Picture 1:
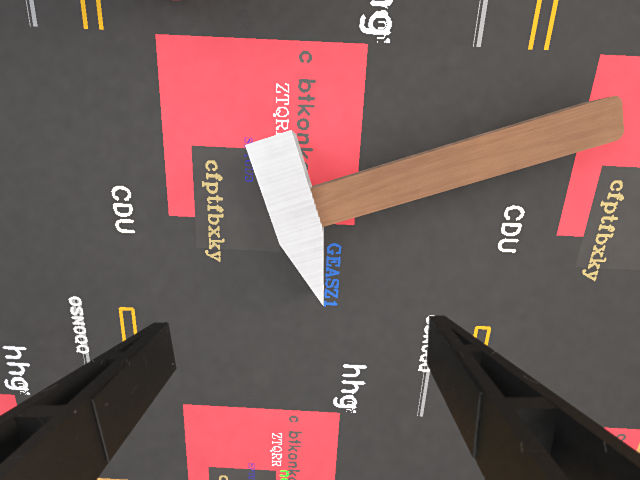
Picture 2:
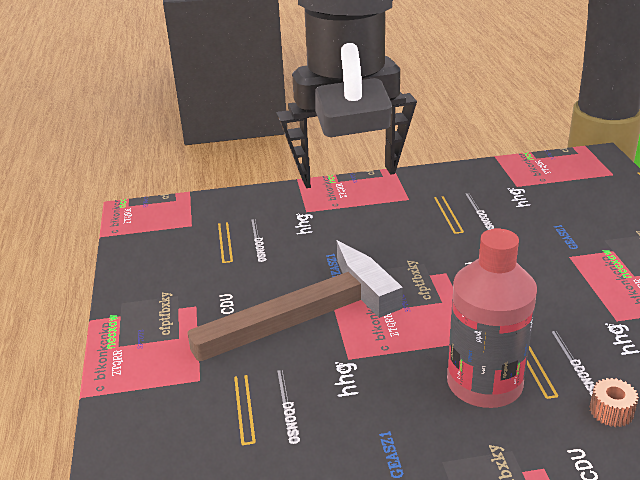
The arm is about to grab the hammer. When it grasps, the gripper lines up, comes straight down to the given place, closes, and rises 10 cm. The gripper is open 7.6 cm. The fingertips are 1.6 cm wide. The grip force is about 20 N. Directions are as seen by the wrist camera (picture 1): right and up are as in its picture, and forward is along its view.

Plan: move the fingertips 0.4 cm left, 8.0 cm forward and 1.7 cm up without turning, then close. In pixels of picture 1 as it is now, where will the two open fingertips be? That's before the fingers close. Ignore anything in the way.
(234, 266) and (370, 262)

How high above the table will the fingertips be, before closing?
3.5 cm

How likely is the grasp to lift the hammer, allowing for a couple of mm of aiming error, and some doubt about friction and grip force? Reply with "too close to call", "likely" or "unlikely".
unlikely
